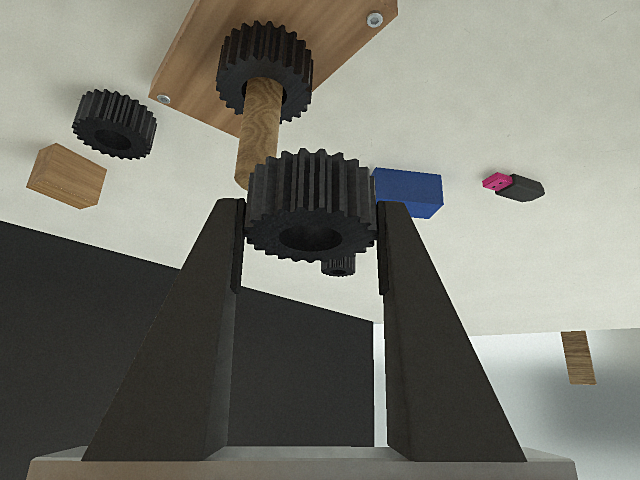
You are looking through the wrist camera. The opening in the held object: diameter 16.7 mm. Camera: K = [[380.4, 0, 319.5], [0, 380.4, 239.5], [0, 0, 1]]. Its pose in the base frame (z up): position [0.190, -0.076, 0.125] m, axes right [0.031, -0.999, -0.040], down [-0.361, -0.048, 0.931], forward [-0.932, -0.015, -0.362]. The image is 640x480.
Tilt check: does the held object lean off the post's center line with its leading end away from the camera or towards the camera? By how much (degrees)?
Away, 3°

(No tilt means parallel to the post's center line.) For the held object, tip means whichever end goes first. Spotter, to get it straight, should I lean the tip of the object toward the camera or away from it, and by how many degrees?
Toward the camera, 3°

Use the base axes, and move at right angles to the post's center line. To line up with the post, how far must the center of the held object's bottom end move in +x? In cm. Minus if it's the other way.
-1.81

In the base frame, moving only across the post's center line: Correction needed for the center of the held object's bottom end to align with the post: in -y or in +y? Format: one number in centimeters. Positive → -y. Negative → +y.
-1.97

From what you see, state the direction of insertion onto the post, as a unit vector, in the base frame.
[0.00, 0.00, -1.00]

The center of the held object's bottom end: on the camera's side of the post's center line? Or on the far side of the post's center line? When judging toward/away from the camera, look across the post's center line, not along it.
Camera's side

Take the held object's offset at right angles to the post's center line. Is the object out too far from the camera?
No

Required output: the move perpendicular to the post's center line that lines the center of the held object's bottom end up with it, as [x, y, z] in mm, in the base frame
[-18.1, 19.7, 0.0]

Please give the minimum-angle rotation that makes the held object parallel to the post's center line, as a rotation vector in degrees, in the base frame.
[-1, -3, 0]

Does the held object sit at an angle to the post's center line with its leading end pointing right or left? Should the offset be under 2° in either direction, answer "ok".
ok

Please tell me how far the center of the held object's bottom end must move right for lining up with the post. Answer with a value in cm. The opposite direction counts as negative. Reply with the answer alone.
-1.76

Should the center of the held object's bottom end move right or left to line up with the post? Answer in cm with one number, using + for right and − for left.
-1.76

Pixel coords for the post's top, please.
[253, 185]

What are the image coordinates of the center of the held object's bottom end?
[312, 187]

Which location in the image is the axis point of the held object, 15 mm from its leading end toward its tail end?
[310, 236]

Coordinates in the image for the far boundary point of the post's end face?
[253, 192]

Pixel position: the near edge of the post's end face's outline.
[253, 178]

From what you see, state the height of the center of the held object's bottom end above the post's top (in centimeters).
0.95 cm

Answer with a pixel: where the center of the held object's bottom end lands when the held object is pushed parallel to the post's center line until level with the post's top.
[313, 158]
